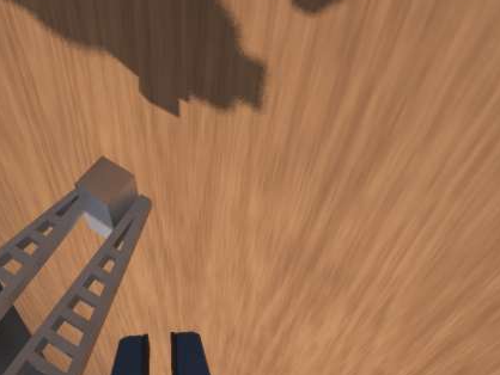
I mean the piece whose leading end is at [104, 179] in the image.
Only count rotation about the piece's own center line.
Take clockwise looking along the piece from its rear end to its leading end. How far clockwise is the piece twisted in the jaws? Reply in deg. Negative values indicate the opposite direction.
-4.7
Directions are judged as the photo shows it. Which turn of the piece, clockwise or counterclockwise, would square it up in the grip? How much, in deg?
Counterclockwise, 4.7 degrees
